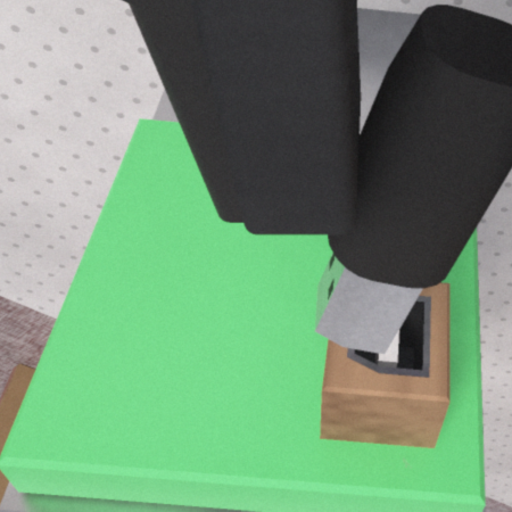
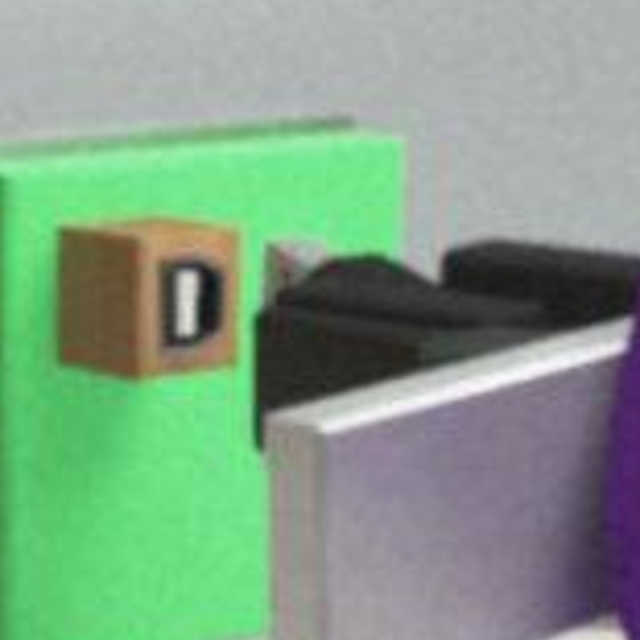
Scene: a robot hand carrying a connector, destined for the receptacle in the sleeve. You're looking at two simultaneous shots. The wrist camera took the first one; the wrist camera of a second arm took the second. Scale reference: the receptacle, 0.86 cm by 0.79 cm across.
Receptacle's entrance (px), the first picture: (390, 332)
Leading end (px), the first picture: (349, 315)
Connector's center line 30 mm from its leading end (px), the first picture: (461, 95)
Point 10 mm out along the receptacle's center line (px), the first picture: (397, 287)
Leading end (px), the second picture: (292, 273)
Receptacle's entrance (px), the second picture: (191, 304)
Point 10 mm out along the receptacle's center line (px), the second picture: (255, 315)
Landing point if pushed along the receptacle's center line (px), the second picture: (227, 262)
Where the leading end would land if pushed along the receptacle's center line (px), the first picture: (345, 360)
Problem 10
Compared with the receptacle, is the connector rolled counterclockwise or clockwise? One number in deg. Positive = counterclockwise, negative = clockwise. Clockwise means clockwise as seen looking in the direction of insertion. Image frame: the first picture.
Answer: 3
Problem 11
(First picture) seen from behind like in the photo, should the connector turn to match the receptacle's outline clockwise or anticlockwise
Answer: clockwise
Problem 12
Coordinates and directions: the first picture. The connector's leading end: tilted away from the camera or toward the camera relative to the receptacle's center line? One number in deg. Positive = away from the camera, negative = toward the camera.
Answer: -10
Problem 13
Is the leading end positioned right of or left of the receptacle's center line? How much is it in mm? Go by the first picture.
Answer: Left, 4.6 mm
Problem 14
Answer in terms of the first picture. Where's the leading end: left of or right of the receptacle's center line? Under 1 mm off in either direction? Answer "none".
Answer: Left
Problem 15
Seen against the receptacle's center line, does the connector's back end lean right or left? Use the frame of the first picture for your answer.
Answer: Right
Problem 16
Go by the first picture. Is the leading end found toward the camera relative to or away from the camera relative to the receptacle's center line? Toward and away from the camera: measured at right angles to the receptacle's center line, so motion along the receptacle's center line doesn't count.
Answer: Toward
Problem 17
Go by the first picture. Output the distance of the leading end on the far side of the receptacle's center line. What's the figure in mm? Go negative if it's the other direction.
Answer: -4.1
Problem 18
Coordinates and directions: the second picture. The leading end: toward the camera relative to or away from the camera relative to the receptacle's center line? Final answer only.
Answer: Away
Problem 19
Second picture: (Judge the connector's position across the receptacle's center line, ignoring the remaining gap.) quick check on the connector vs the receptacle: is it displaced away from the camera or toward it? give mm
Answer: away from the camera, 3.9 mm
